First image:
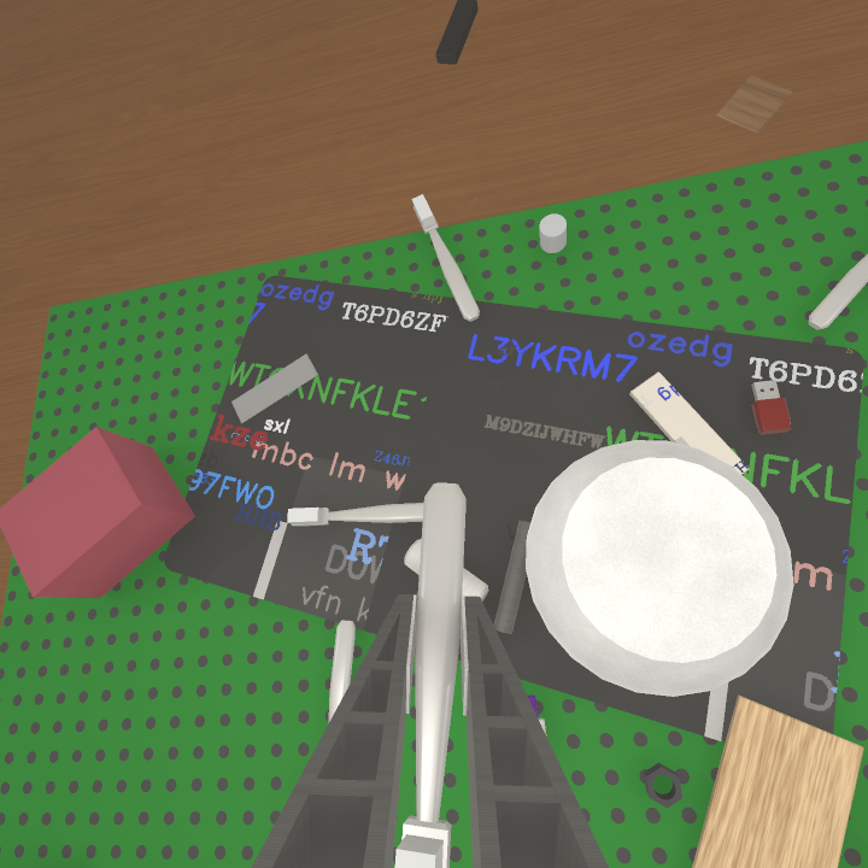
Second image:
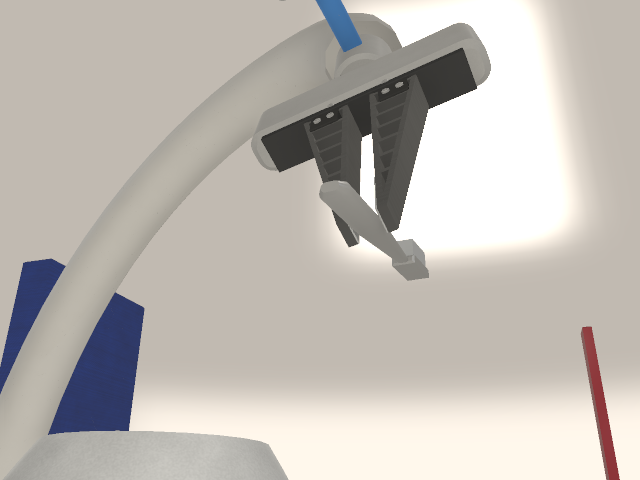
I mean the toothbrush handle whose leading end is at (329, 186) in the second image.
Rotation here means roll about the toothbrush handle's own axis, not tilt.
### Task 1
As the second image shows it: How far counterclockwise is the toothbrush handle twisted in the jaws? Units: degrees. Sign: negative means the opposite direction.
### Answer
-11.7
